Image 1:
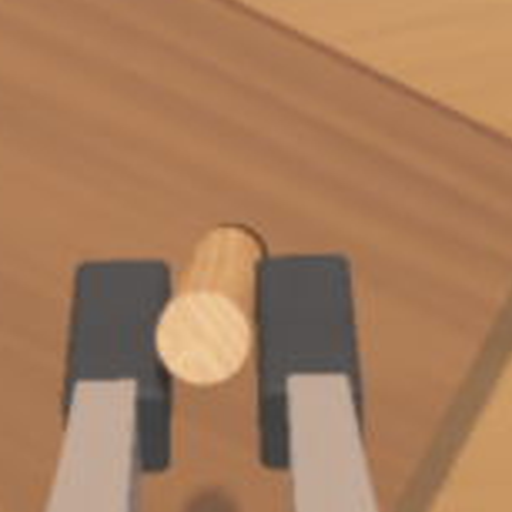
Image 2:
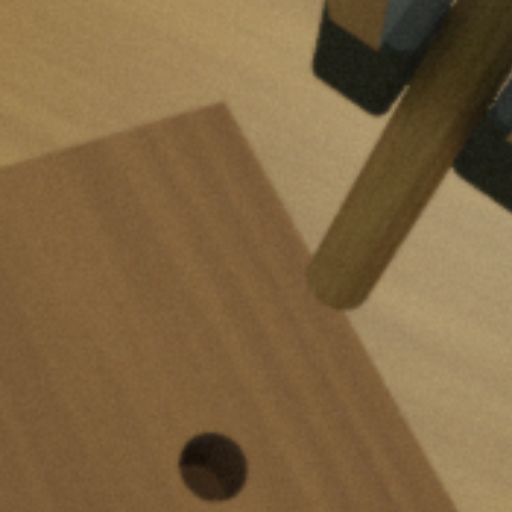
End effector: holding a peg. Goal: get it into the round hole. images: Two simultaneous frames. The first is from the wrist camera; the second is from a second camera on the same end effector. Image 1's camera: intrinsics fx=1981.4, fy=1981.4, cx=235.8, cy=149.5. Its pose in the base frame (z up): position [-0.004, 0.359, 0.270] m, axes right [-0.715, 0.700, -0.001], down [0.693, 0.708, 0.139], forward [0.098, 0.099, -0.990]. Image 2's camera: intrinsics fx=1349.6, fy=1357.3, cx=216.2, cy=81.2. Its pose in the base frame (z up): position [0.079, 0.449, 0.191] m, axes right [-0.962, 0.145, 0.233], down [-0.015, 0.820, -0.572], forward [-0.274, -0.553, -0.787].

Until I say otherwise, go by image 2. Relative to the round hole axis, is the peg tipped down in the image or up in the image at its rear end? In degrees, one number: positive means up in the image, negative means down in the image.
+5
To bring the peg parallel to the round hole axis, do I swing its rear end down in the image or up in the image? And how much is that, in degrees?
5° down
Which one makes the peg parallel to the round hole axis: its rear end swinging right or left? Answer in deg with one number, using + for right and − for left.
-1
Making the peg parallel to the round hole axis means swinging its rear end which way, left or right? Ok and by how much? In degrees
1° left
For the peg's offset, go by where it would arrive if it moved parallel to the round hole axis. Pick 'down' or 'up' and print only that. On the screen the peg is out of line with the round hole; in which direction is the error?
up
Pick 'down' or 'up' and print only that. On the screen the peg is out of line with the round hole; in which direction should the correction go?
down
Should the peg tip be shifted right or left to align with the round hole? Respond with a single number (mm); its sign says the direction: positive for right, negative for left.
-4
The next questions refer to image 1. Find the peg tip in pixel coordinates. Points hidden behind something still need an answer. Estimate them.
[227, 262]
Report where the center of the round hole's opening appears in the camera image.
[231, 259]
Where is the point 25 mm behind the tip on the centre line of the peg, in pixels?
[217, 294]
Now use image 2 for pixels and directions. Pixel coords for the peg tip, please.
[338, 280]
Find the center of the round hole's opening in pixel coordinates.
[213, 466]
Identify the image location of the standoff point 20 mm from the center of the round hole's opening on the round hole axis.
[252, 407]
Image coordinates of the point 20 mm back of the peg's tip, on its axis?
[401, 174]
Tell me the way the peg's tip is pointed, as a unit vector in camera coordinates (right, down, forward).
[-0.25, 0.63, 0.73]
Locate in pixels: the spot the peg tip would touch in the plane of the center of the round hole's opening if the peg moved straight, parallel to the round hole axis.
[244, 421]
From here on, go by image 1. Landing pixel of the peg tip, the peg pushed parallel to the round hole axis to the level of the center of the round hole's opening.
[229, 198]
